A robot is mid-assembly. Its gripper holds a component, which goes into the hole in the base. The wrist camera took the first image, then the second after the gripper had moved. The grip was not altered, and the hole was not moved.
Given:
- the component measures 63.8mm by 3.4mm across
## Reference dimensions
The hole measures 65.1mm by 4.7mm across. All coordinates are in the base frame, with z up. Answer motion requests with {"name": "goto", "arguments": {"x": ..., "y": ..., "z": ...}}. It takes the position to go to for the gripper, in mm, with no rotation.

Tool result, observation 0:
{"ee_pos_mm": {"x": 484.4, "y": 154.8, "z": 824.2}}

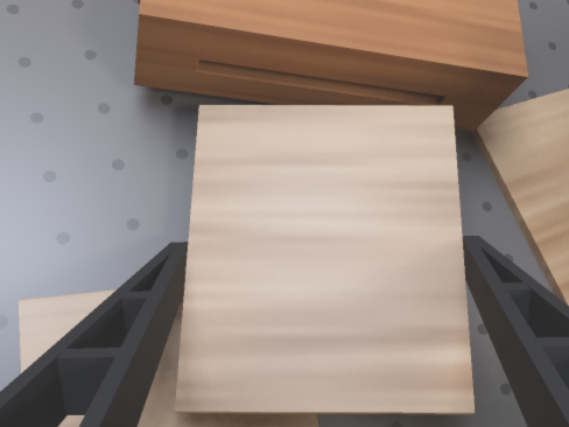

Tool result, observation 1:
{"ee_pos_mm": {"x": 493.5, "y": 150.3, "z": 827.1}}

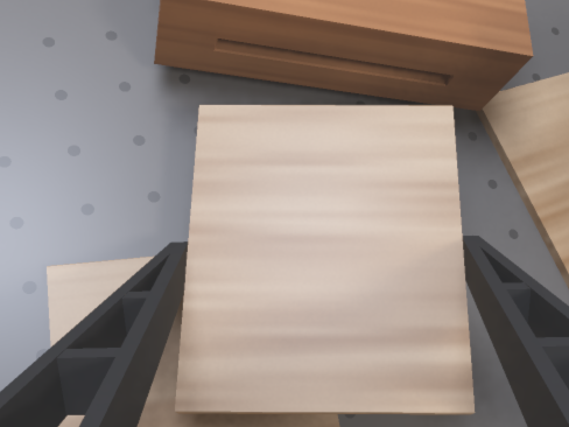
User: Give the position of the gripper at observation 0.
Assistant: {"x": 484.4, "y": 154.8, "z": 824.2}
